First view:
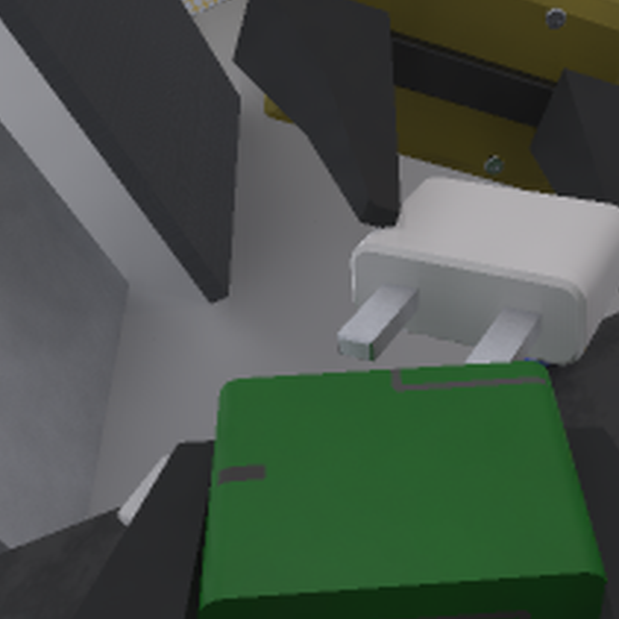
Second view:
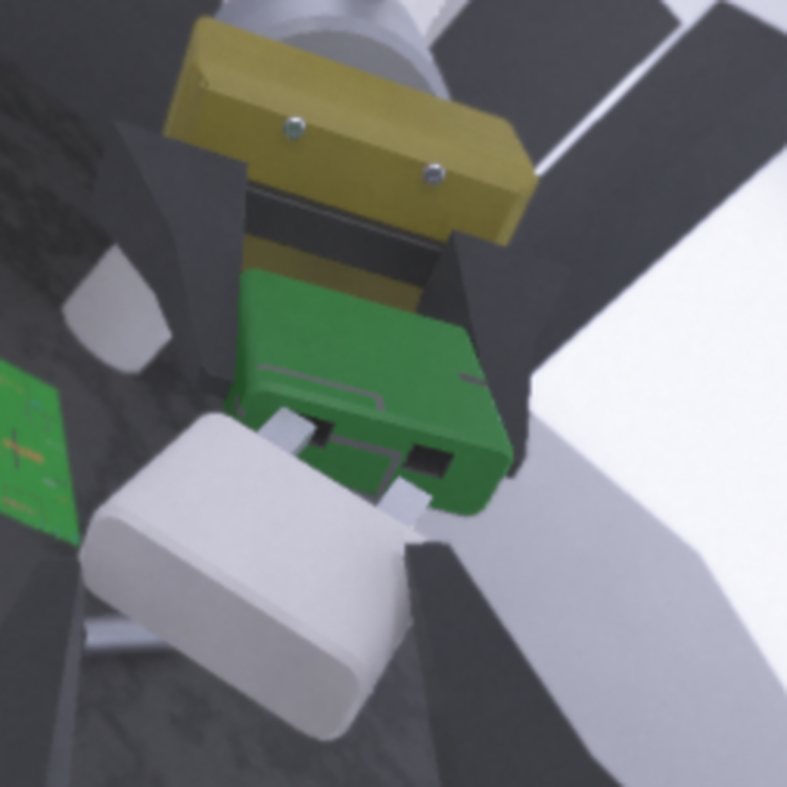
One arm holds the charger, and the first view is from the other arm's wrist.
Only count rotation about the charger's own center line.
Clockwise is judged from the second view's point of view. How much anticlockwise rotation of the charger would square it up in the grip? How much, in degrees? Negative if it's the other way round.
23.5

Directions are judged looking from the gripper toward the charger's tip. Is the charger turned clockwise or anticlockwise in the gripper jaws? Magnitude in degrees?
23.5° clockwise

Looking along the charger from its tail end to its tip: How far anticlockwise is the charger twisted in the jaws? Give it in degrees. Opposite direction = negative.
-23.5

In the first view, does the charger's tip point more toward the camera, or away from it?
Toward
